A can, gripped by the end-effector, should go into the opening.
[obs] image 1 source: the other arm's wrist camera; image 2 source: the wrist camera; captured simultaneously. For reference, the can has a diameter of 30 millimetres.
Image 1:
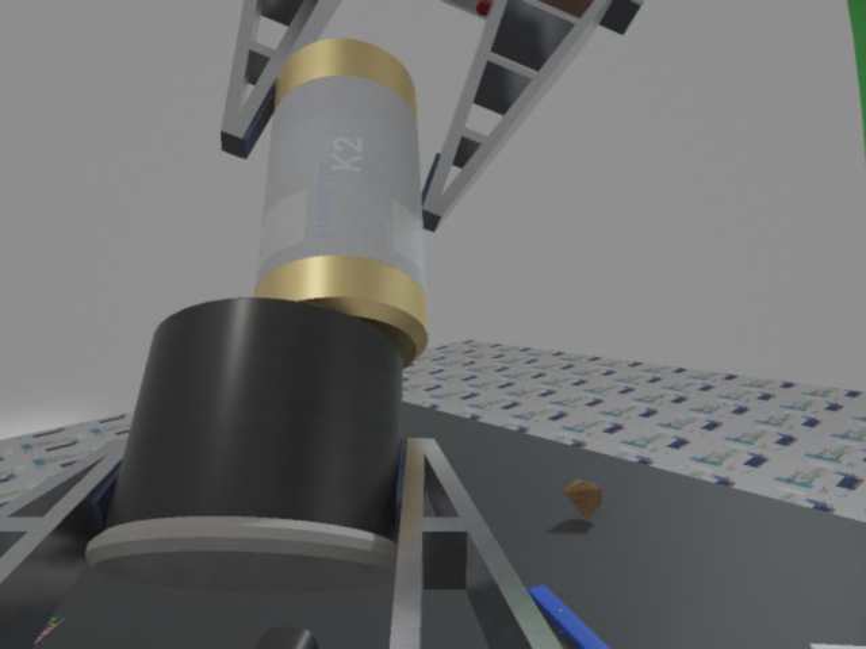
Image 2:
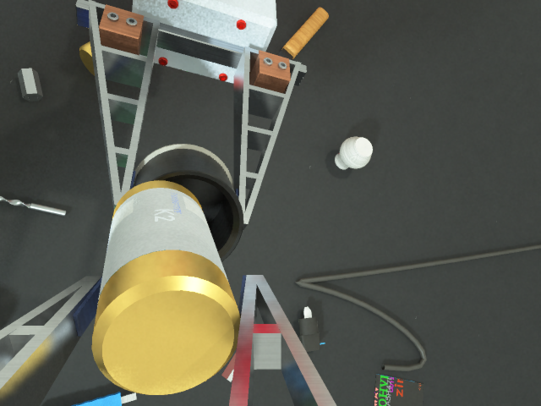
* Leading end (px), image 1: (340, 353)
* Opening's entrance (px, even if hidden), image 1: (282, 359)
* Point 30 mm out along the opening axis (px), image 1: (300, 220)
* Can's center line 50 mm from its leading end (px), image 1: (346, 138)
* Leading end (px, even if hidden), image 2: (159, 219)
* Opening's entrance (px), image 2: (187, 225)
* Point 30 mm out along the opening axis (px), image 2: (192, 268)
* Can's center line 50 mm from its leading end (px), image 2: (167, 305)
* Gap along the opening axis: 0.1 cm
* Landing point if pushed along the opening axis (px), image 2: (159, 218)
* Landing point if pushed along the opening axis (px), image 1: (340, 357)
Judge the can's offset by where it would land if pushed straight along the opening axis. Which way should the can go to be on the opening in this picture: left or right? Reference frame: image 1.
left
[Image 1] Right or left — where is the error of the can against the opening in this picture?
Right
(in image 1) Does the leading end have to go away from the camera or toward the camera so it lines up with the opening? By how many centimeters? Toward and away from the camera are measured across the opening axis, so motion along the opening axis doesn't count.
Away, 0.3 cm
